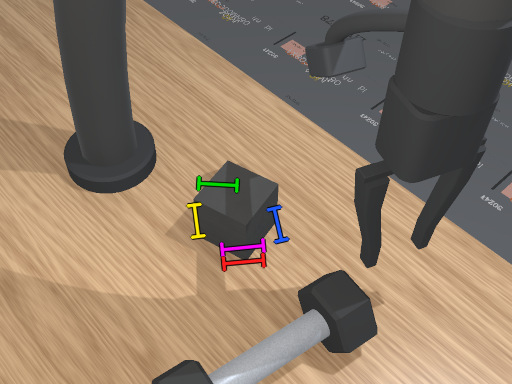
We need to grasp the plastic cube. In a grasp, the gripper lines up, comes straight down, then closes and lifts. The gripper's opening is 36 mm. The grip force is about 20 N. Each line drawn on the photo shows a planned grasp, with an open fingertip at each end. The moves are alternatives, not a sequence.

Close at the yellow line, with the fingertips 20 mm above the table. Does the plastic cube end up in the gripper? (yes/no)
no

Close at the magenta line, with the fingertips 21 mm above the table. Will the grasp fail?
Yes
